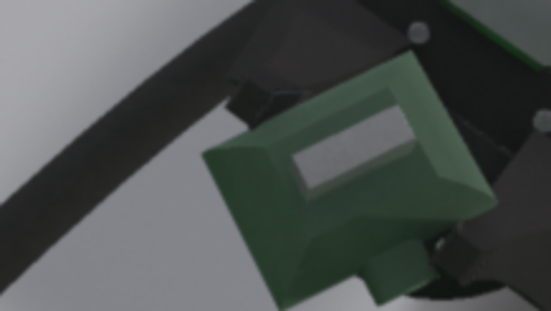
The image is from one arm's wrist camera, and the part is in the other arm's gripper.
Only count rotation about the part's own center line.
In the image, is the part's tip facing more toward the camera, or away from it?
toward
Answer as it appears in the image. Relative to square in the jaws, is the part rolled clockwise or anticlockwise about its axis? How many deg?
clockwise, 25 degrees
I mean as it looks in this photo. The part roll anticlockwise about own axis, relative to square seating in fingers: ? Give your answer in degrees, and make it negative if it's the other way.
-25
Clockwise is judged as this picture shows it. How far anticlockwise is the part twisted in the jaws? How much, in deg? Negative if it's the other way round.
-25
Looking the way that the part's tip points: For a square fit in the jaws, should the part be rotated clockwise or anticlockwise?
clockwise
